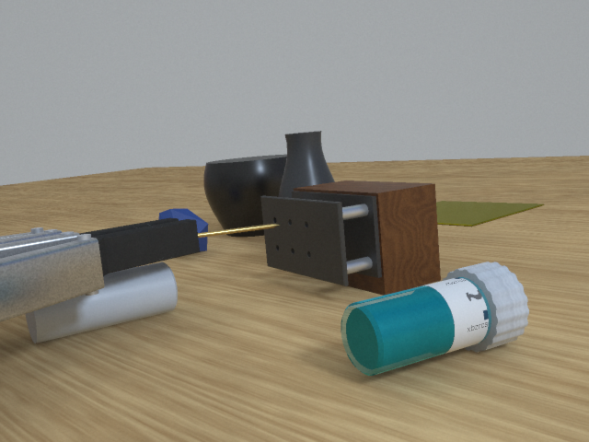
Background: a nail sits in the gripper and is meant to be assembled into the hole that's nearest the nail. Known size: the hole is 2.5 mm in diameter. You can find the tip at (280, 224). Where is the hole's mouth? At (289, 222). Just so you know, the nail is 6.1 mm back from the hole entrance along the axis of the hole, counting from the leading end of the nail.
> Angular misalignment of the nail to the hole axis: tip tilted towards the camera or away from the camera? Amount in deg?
Towards, 17°
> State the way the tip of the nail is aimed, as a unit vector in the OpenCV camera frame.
[0.96, -0.12, 0.25]
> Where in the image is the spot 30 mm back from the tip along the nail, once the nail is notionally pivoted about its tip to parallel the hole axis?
(215, 236)
